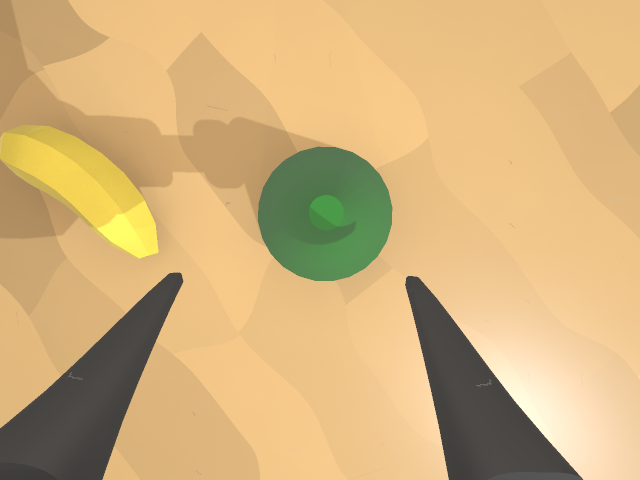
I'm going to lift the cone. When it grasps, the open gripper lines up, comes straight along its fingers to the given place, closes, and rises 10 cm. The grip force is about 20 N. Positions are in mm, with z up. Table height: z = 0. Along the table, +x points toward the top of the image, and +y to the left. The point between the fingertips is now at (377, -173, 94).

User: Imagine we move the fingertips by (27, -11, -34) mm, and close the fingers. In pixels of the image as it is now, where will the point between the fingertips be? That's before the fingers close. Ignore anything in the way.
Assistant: (324, 207)

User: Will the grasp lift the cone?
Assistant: Yes
